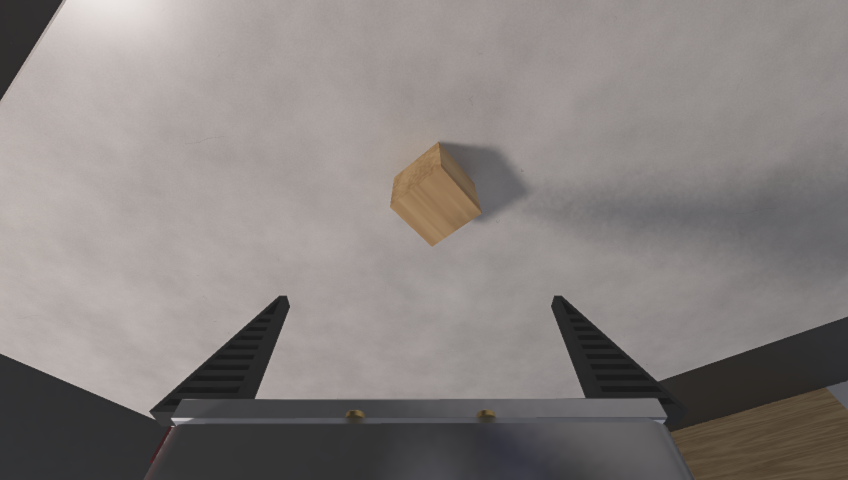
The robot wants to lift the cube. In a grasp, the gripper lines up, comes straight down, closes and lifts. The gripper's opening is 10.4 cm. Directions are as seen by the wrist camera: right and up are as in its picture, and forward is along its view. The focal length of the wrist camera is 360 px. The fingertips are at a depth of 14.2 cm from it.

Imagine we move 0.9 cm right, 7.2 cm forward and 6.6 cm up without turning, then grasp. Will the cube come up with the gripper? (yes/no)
no

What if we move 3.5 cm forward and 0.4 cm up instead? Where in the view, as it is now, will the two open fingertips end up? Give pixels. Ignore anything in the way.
(315, 281) and (527, 281)

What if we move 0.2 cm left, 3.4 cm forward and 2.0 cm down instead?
(310, 329) and (524, 329)

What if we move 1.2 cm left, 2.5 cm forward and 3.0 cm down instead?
(283, 357) and (508, 356)

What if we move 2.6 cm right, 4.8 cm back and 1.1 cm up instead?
(320, 291) and (717, 291)
